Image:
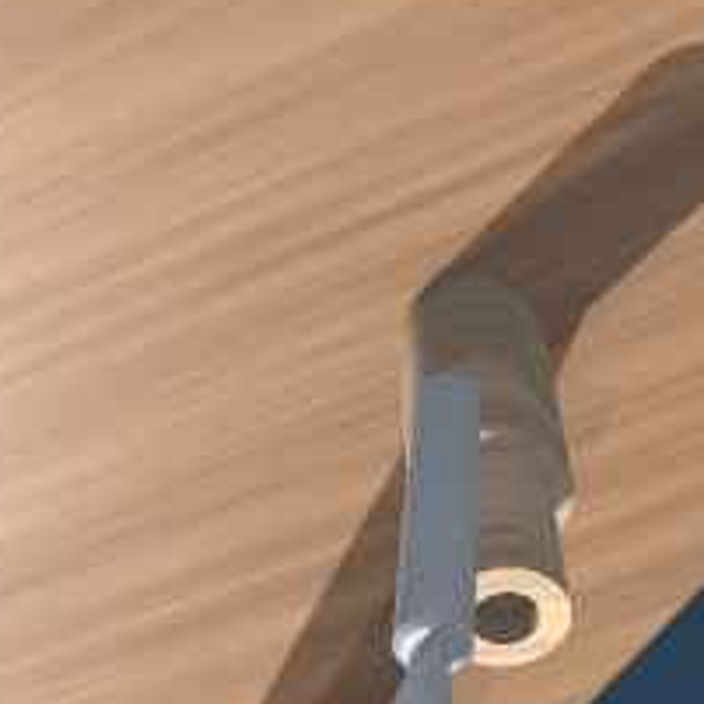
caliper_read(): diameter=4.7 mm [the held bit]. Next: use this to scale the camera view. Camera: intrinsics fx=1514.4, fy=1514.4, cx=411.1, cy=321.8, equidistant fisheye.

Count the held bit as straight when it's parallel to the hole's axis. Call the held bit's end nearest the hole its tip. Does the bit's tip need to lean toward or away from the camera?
It needs to lean toward the camera.

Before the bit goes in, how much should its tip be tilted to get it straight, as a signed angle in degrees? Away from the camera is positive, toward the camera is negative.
-2°

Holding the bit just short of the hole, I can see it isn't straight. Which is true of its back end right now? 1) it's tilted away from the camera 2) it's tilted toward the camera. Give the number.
2

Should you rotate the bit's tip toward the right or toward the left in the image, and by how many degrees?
Toward the left, 4°

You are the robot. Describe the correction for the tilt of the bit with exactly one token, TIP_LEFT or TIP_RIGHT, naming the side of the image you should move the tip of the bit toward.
TIP_LEFT

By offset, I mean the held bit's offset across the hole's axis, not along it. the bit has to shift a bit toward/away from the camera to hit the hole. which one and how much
away, 23 mm

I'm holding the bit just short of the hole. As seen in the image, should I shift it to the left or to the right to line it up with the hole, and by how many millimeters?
To the right, 3 mm

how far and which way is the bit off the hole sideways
3 mm left

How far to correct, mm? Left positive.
-3 mm
